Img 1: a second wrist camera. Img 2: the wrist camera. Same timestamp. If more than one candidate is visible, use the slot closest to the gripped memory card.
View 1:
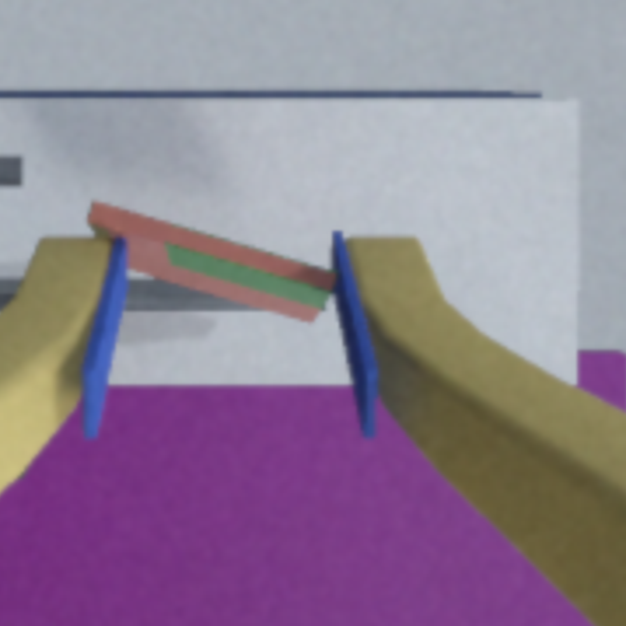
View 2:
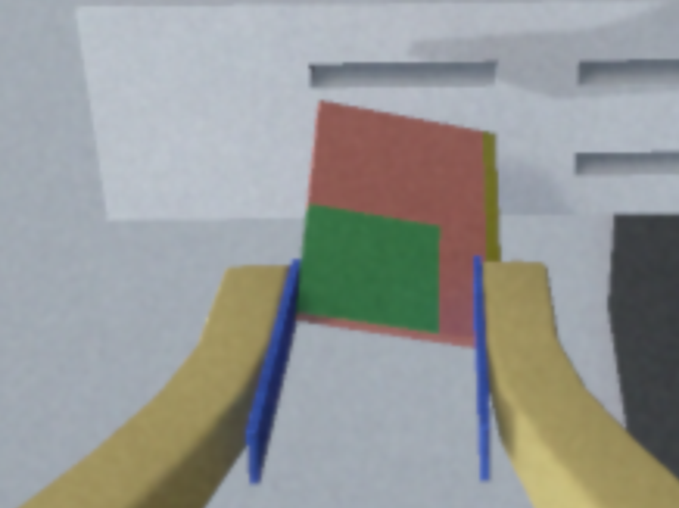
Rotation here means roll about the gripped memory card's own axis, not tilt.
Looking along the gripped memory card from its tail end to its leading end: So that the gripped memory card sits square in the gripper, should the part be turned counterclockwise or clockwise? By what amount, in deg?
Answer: 16° counterclockwise
